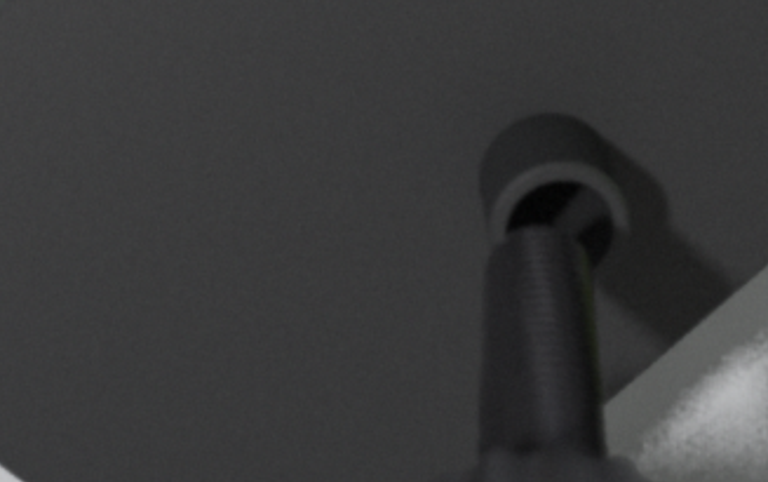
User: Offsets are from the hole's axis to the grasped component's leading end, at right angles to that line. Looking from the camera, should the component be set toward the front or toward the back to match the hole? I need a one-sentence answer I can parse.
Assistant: It should be set toward the back.
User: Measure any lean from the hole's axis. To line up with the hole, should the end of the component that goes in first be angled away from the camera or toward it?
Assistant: toward
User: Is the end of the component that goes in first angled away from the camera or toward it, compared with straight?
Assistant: away
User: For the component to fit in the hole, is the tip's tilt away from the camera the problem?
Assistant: Yes
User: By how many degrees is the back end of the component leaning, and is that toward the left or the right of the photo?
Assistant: 4°, toward the left.
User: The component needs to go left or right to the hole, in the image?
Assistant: Right
